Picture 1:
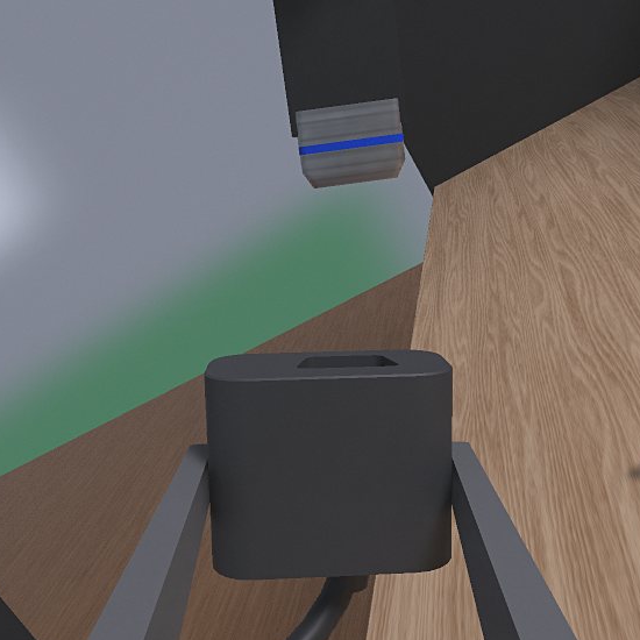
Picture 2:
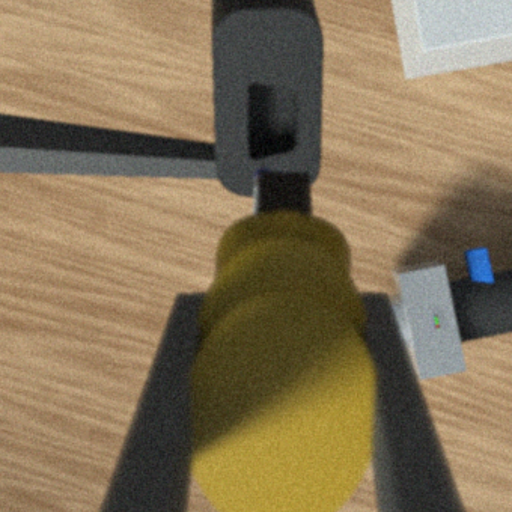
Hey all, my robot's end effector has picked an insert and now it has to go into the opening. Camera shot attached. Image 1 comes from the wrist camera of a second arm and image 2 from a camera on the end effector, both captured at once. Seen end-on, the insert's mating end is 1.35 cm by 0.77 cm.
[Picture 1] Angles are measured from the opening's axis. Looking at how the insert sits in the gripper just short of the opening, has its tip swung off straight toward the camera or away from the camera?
Its tip has swung 4° away from the camera.
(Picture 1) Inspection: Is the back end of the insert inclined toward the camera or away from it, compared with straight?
The back end is inclined 4° toward the camera.
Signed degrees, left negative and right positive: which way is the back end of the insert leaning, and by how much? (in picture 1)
-6°
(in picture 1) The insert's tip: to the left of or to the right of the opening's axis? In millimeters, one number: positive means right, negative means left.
2
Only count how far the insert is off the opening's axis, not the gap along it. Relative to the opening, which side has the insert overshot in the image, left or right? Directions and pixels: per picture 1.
Right
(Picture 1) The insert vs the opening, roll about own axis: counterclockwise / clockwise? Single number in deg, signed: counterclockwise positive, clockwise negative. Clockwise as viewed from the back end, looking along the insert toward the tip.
-3
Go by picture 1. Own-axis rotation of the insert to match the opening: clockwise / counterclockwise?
counterclockwise
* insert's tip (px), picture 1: (354, 182)
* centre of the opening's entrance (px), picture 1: (346, 361)
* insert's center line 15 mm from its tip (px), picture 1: (340, 65)
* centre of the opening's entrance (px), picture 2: (272, 121)
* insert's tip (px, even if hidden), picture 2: (281, 203)
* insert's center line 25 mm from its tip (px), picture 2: (281, 282)
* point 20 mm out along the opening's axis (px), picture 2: (279, 178)
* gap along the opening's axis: 24 mm
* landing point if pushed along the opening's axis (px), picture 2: (272, 130)
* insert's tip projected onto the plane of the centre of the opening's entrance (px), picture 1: (357, 361)
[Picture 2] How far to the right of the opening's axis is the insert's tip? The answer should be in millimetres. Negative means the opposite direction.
0
